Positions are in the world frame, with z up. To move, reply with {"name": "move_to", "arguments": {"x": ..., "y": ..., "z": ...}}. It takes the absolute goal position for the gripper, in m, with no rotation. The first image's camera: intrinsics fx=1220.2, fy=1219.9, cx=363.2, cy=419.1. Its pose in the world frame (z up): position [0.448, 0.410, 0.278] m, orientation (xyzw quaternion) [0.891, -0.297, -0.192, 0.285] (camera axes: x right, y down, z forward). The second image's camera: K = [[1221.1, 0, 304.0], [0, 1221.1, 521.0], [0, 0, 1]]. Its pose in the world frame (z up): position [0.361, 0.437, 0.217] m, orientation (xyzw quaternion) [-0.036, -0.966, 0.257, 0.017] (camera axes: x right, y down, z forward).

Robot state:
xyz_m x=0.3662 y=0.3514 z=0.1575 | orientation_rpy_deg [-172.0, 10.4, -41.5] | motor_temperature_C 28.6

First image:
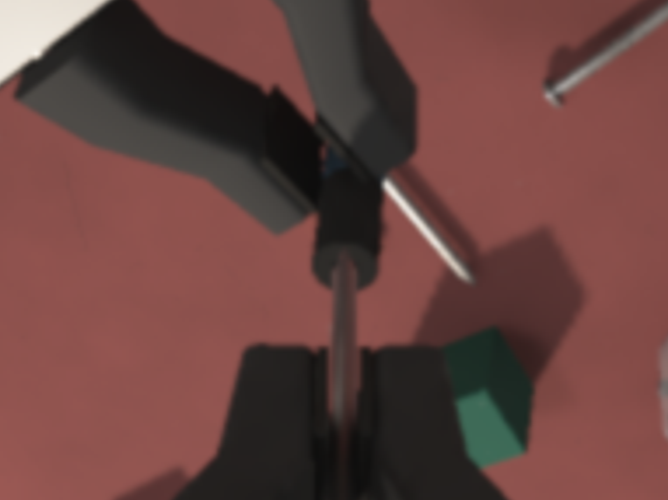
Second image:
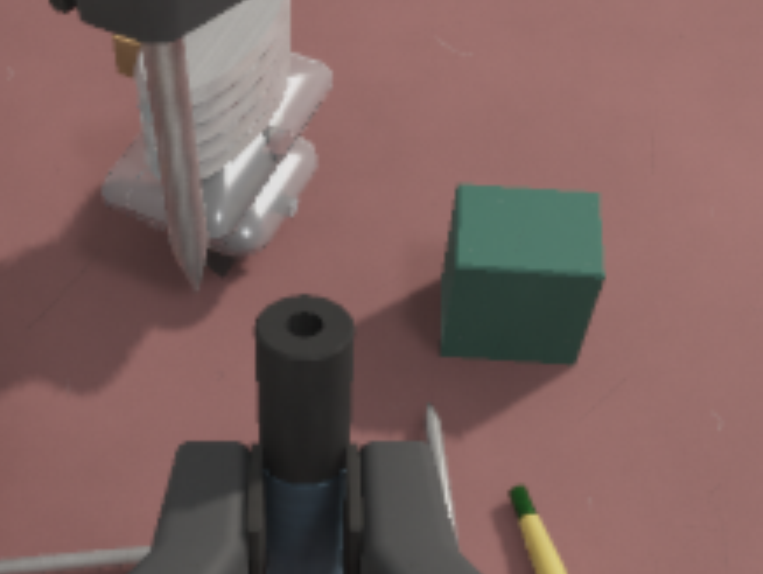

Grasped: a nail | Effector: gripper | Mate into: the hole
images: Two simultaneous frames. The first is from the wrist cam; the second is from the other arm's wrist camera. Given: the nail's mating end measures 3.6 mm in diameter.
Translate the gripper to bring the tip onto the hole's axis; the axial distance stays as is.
{"name": "move_to", "arguments": {"x": 0.3547, "y": 0.3402, "z": 0.1554}}

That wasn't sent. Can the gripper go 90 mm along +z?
{"name": "move_to", "arguments": {"x": 0.3662, "y": 0.3514, "z": 0.2475}}
